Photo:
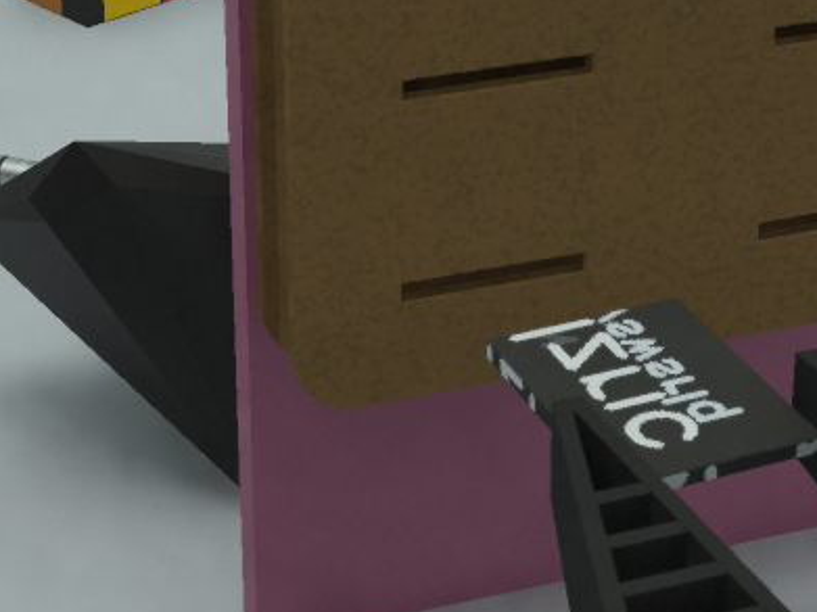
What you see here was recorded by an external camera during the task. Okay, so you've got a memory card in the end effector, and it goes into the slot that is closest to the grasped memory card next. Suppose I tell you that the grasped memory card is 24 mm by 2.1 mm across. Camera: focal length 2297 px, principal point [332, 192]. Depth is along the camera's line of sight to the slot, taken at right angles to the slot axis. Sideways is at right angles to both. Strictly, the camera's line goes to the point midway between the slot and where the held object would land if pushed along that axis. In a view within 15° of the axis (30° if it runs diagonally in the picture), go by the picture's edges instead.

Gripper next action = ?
Move the memory card 4 mm left and 5 mm away from the camera. Then push it straight in.
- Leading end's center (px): [581, 325]
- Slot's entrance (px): [494, 277]
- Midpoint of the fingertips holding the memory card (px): [687, 422]
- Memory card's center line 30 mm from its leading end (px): [711, 460]
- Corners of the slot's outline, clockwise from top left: [401, 284], [584, 253], [584, 271], [401, 302]
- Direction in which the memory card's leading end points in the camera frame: [-0.35, -0.41, 0.84]
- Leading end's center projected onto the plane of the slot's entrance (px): [500, 233]
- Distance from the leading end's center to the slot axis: 6 mm
